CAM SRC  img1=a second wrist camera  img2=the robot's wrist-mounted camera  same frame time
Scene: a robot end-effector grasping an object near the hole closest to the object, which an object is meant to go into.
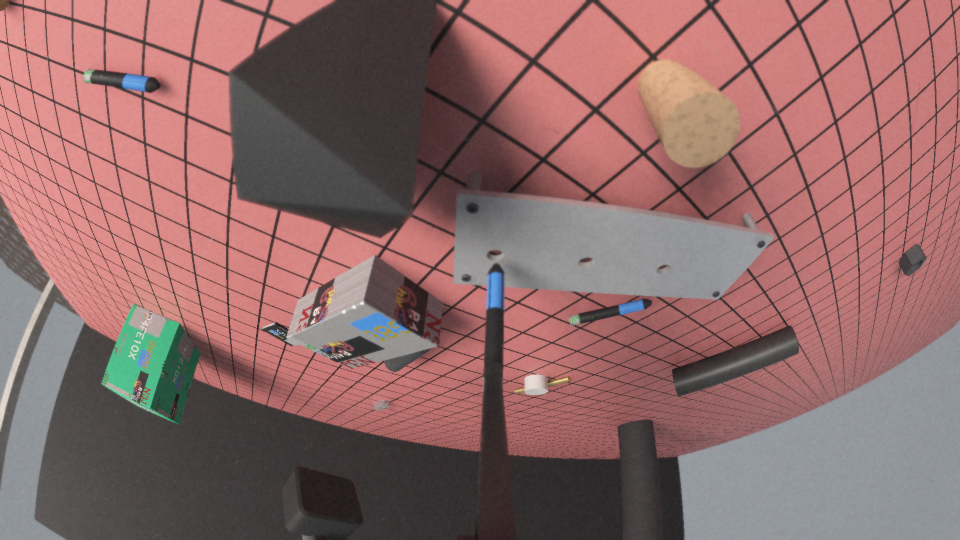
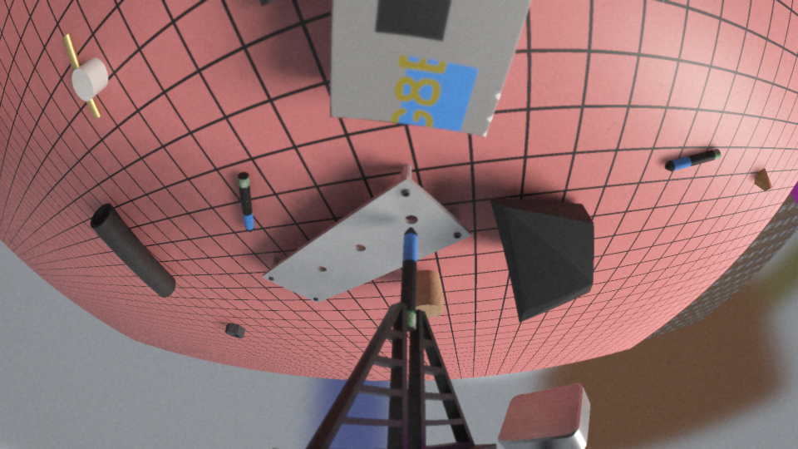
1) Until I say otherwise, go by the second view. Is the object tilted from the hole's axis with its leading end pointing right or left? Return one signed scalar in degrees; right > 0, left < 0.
1.2
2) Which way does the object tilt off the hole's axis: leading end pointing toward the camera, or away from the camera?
Away
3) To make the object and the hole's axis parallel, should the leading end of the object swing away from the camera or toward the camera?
Toward
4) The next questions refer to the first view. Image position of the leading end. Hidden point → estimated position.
[496, 264]
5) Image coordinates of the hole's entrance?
[495, 255]
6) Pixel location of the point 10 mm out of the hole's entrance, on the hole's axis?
[495, 276]
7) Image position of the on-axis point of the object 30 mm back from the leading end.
[494, 337]
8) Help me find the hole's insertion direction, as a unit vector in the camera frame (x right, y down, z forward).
[0.03, -0.80, 0.60]
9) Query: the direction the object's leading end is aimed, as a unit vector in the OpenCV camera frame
[0.05, -0.83, 0.56]
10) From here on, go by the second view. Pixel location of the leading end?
[410, 228]
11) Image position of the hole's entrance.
[411, 219]
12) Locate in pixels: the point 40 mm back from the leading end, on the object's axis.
[408, 304]
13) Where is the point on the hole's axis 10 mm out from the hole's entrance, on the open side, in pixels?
[411, 236]
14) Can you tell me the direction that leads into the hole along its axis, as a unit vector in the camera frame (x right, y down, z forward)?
[0.03, -0.78, 0.63]
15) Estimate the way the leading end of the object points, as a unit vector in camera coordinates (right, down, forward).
[0.05, -0.75, 0.66]
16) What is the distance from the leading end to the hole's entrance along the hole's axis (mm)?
5.0 mm
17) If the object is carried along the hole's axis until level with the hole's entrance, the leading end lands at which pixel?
[410, 220]
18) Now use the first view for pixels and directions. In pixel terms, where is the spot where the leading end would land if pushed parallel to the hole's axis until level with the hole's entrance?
[496, 254]
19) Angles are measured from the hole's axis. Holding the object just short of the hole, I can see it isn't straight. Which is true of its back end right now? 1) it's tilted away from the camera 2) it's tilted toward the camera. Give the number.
1
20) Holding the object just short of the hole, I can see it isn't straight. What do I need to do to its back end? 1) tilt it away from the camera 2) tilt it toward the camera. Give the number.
2
